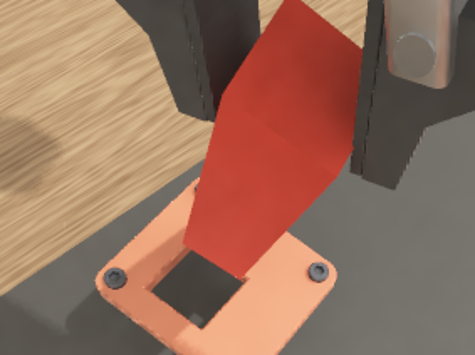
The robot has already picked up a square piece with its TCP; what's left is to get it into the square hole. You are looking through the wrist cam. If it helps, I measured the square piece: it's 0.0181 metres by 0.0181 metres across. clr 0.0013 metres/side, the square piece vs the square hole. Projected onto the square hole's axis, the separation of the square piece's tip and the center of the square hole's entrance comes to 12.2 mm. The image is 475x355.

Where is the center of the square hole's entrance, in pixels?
(197, 282)
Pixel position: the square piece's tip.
(228, 234)
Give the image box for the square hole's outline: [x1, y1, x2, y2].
[145, 238, 247, 329]
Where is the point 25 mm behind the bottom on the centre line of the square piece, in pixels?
(244, 205)
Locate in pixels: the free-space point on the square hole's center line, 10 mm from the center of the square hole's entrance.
(194, 266)
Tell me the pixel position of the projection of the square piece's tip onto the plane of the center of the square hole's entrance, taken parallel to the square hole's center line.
(228, 256)
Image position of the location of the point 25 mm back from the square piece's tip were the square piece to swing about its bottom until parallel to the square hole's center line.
(226, 176)
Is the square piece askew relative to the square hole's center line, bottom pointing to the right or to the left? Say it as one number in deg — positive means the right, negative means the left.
-8
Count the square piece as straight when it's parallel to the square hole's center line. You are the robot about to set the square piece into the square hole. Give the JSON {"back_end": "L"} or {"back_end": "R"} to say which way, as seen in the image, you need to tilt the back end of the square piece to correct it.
{"back_end": "L"}
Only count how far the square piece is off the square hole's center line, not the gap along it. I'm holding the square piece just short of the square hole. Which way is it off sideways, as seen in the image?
Right.
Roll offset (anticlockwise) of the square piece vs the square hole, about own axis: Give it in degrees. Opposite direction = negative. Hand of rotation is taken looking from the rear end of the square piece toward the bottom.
+10
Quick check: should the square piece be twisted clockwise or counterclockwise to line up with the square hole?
clockwise
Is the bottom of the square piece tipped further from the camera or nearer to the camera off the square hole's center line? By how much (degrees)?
17° further
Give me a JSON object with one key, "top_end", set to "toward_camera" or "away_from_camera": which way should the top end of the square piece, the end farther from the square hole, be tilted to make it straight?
{"top_end": "away_from_camera"}
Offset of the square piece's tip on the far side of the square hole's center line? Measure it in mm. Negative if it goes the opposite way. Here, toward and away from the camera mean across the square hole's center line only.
+8
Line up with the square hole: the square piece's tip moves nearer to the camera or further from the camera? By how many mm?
8 mm nearer
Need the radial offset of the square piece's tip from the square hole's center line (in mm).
13
